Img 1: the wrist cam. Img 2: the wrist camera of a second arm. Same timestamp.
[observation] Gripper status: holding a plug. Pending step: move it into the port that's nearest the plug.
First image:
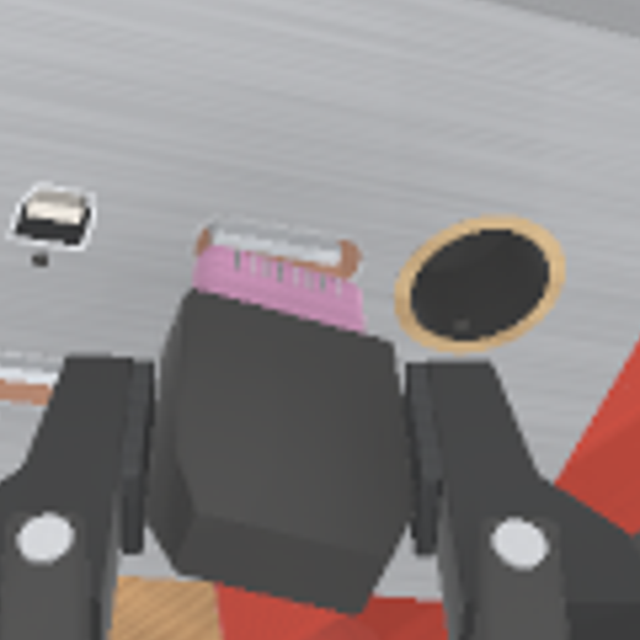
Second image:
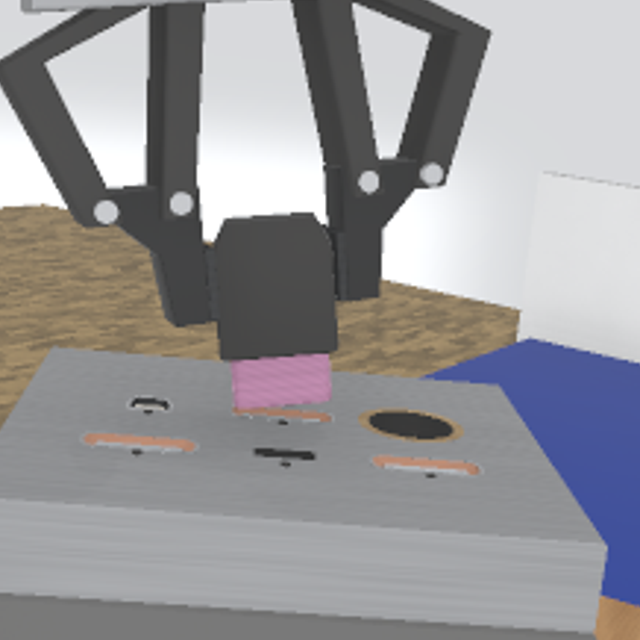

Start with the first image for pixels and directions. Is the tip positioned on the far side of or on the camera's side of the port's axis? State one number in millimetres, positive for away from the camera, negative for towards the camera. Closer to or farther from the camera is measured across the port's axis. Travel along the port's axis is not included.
2

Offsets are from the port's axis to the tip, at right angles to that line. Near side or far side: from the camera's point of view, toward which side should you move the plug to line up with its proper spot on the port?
Near side

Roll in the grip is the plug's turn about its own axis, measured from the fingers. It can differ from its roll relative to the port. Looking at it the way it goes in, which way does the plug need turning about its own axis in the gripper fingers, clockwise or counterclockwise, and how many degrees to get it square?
17.7° counterclockwise

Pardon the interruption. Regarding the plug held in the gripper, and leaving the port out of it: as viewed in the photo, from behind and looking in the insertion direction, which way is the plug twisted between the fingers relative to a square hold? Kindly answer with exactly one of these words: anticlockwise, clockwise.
clockwise

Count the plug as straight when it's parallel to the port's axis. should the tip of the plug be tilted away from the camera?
no

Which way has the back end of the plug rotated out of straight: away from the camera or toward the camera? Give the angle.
Toward the camera, 5.2°

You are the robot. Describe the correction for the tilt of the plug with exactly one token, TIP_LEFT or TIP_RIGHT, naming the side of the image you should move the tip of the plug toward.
TIP_LEFT

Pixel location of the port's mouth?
(279, 253)

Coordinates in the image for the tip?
(277, 284)

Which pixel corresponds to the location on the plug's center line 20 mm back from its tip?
(278, 404)

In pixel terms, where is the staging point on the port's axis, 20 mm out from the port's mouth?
(309, 373)

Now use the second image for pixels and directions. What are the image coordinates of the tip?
(283, 401)

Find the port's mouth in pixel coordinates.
(281, 414)

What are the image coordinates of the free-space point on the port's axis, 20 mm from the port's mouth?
(291, 325)

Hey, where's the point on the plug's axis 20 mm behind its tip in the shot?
(276, 311)

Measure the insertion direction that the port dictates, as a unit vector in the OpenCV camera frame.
[-0.11, 0.98, 0.18]

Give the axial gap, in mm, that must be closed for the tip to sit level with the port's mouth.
4 mm

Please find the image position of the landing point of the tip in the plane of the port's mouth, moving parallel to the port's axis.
(281, 416)

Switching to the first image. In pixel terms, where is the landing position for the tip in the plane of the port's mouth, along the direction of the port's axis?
(273, 264)
